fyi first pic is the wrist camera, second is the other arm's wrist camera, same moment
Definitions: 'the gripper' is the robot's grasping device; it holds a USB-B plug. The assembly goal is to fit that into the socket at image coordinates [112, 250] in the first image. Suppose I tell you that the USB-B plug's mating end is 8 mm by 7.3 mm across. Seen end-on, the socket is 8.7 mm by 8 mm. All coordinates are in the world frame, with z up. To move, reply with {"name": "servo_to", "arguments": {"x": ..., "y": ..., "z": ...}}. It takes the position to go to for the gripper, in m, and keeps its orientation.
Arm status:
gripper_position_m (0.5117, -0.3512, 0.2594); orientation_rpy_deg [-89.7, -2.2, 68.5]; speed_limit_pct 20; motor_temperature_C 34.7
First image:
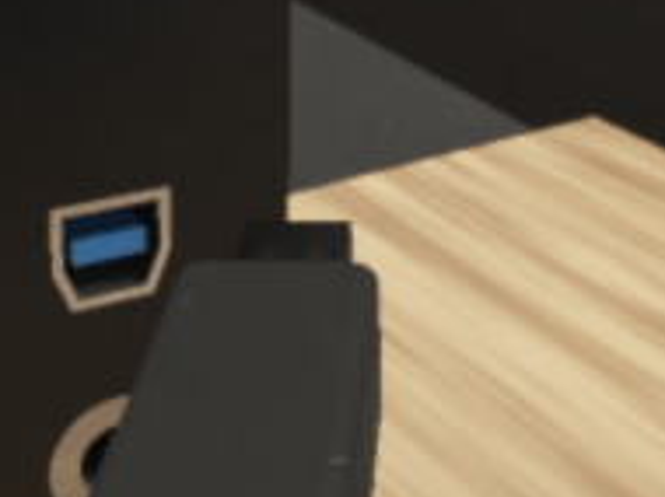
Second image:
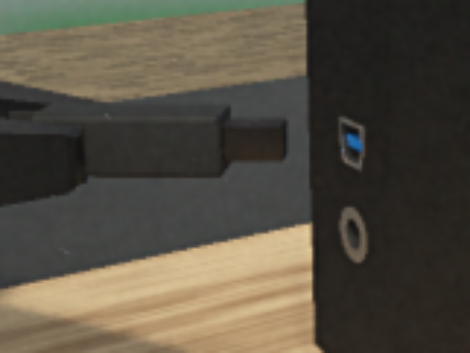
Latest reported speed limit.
20%
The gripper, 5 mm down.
{"name": "servo_to", "arguments": {"x": 0.5117, "y": -0.3512, "z": 0.2544}}
